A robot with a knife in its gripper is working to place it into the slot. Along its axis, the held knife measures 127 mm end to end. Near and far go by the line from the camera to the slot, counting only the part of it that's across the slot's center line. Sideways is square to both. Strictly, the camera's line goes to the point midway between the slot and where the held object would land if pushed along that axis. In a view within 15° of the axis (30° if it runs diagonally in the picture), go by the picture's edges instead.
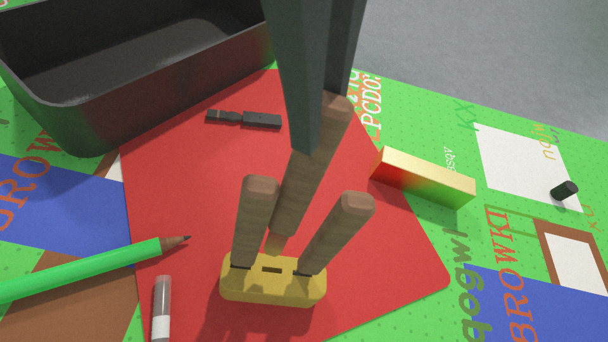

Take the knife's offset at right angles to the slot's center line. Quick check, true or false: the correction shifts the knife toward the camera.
True
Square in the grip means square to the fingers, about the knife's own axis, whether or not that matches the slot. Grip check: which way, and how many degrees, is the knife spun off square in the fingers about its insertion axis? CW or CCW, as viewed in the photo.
CCW 17°
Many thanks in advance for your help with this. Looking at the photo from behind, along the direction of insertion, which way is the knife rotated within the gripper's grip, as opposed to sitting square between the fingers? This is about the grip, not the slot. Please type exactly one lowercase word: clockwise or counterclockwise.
counterclockwise
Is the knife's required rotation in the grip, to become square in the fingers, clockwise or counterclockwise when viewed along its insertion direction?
Clockwise
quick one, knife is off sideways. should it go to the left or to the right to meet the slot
to the right
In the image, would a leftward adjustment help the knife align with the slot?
No
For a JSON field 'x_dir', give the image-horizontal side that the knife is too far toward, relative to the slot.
left
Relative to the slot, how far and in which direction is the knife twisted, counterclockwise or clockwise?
It's twisted 10° clockwise.
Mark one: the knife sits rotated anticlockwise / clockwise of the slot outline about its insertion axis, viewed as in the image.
clockwise
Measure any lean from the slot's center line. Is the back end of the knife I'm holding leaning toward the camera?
No.
